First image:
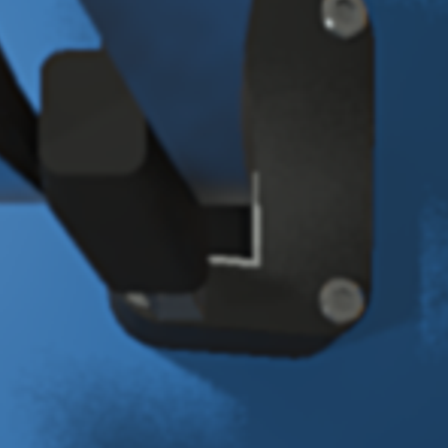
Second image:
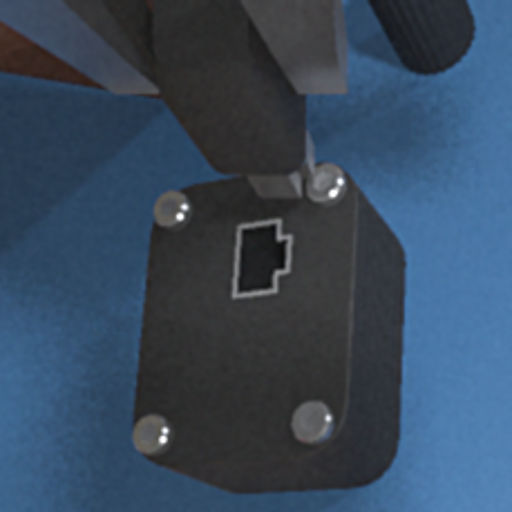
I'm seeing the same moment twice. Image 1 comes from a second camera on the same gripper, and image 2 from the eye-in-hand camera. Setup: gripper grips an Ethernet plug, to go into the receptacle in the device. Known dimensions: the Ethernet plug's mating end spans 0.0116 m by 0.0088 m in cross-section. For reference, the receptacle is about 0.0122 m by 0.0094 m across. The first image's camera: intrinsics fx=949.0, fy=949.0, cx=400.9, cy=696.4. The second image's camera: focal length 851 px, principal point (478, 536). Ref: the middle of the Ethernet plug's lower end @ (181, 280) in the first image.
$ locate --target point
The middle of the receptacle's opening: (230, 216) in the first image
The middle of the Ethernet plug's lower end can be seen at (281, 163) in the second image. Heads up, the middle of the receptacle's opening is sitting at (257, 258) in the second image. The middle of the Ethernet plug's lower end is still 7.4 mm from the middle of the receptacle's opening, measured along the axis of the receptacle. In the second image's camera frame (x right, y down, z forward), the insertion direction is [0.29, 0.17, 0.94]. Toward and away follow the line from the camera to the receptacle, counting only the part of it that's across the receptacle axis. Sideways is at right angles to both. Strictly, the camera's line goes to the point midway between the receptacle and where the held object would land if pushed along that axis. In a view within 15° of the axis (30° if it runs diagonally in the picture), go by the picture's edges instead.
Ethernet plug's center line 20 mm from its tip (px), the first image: (144, 210)
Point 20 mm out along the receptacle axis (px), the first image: (248, 170)
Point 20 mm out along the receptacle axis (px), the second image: (185, 195)
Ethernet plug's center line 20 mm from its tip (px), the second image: (248, 100)
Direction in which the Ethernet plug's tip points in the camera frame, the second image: [0.00, 0.00, 1.00]
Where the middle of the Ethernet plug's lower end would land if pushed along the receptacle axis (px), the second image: (303, 188)
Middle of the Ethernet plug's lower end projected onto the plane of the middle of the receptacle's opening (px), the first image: (177, 292)
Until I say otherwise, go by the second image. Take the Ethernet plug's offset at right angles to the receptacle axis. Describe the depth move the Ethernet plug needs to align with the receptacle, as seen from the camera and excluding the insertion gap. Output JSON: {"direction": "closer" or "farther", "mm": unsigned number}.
{"direction": "closer", "mm": 3}
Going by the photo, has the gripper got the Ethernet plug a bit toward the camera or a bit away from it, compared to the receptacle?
A bit away from the camera, 3 mm.
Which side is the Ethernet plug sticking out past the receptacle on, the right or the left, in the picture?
right
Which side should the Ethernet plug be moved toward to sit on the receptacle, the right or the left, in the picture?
left
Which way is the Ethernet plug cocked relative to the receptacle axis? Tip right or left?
Left
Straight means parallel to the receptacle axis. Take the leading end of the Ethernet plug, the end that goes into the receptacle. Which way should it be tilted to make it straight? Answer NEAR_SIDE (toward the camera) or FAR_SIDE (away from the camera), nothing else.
NEAR_SIDE
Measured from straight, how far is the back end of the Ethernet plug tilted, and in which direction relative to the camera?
19°, toward the camera
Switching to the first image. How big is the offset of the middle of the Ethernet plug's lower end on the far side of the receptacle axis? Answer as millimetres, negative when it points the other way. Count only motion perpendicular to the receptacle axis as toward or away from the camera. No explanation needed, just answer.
-14
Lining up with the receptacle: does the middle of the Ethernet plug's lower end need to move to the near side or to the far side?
Far side
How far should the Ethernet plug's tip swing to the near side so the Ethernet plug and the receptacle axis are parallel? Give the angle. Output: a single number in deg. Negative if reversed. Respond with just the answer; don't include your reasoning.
-3
